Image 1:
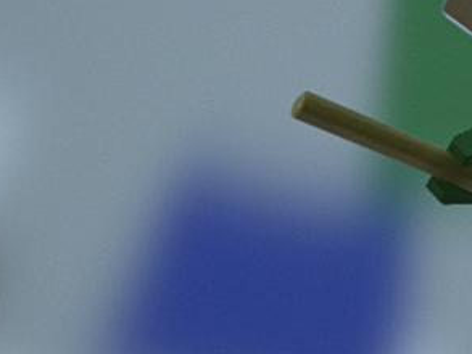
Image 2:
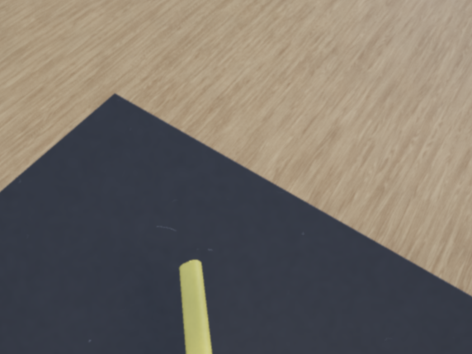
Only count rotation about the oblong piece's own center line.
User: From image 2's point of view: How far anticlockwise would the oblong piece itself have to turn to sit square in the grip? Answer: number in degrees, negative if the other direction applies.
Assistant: -29
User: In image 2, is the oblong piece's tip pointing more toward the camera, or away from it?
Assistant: away
